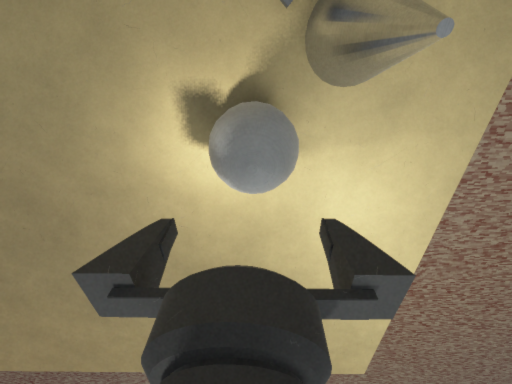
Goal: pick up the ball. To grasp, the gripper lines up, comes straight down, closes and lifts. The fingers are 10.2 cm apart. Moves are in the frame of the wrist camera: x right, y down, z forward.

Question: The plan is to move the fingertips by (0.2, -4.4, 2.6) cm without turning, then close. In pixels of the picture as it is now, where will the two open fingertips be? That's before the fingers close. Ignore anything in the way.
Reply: (189, 167) and (313, 167)

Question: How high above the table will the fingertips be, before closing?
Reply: 4.6 cm

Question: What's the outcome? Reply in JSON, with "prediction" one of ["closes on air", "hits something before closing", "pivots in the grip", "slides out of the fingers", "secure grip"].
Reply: {"prediction": "secure grip"}
